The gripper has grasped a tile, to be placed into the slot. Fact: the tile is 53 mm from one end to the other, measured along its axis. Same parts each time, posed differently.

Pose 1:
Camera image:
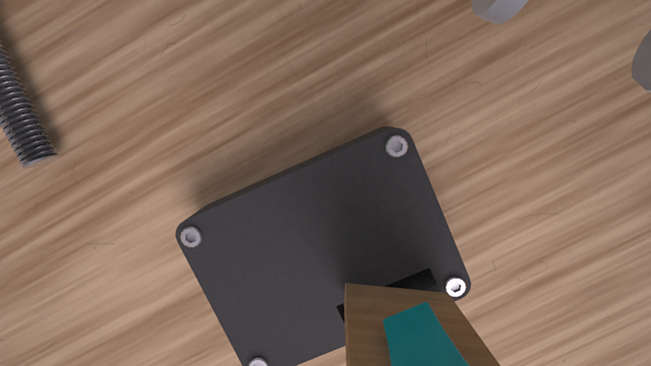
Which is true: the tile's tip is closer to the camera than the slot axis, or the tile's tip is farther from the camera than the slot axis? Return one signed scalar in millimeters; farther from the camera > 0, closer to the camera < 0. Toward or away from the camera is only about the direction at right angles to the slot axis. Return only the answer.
-1

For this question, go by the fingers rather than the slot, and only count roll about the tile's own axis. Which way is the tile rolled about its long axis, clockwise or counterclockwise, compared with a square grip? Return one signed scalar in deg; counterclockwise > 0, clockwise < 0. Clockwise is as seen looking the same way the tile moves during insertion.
-29

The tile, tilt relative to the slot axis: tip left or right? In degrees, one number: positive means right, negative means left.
0

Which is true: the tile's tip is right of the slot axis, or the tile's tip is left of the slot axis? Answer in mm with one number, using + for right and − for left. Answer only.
3
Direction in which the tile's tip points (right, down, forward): [0.03, -0.11, 0.99]

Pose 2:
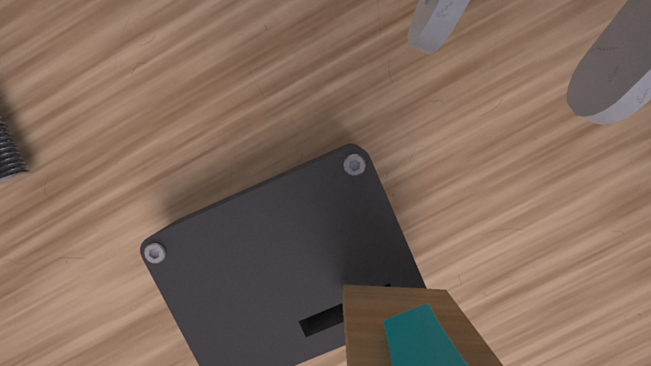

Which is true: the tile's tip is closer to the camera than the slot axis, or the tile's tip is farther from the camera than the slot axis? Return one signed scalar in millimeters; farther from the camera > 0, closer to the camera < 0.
-4

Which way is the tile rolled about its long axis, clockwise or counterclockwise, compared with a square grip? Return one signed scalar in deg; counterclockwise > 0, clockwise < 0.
-27

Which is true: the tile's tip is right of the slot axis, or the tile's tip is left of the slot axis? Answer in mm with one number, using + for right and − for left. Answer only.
16
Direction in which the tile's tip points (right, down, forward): [0.01, -0.12, 0.99]
